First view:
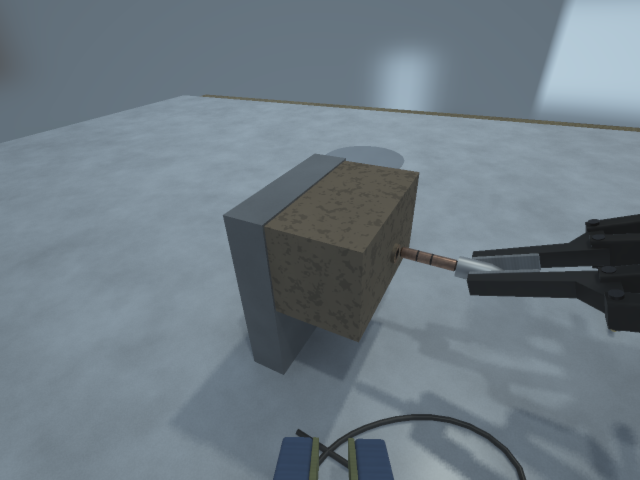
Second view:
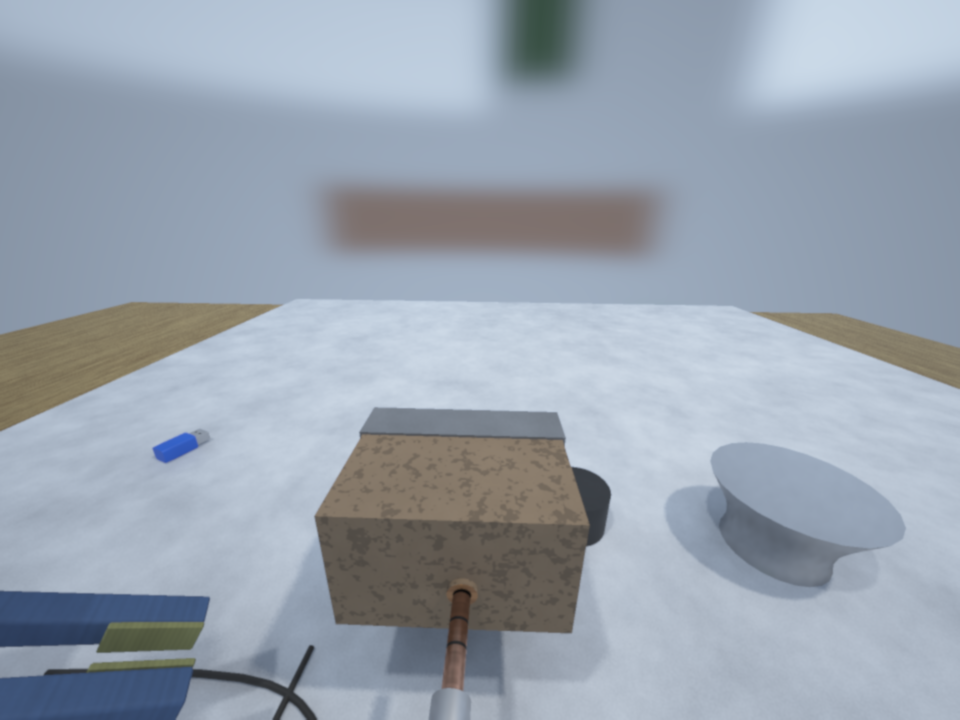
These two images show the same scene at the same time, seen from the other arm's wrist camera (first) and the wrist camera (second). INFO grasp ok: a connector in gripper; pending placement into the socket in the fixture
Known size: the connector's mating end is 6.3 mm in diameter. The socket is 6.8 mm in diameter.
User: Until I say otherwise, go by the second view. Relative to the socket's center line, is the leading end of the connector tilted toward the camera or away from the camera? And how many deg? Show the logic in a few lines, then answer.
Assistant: If it were straight, the connector would be seen about 55° from end-on
It's seen about 54° from end-on
Its rear end leans 55 - 54 = 1° toward the camera, so its leading end points away from the camera
=> Away, 1 degree

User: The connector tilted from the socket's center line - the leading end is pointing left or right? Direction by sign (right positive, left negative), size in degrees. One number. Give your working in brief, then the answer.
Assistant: Leading end at (461, 596)
30 mm back along its center line: (451, 700)
If it were straight, that would be at (453, 701)
The difference has a component of 2.1 px left
At about 3.61 px/mm, that's 2.1 / 3.61 = 0.6 mm
Its rear end leans asin(0.6 / 30) = 1° that way, so its leading end points right
=> +1

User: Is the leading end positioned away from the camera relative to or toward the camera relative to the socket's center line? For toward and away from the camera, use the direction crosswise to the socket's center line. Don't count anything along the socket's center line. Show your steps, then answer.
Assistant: The second view: leading end at (461, 596), socket at (462, 595)
The first view: leading end at (401, 251), socket at (397, 253)
Let g be the gap along the axis, d the offset away from the second view's camera, and s the offset to the right in the second view
s ≈ -0.1 mm
In the second view it looks 0.4 mm out along the axis: 0.81 g + 0.58 d = 0.4
In the first view it looks -1.7 mm across the axis (down is positive): 0.84 d - 0.54 s = -1.7
Solving: g = 2.0 mm, d = -2.1 mm
=> Toward

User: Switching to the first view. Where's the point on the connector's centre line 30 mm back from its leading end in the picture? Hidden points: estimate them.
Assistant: (457, 266)

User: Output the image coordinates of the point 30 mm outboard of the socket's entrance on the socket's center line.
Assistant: (452, 268)

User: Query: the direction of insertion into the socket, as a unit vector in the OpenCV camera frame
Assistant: [-0.89, -0.23, 0.40]

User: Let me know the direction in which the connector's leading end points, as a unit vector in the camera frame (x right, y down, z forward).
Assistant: [-0.88, -0.24, 0.42]

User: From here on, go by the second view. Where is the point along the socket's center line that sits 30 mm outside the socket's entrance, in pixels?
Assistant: (454, 696)

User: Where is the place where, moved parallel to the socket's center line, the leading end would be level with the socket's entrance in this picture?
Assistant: (462, 590)

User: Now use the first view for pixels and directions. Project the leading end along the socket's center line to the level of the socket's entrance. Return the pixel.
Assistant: (397, 250)
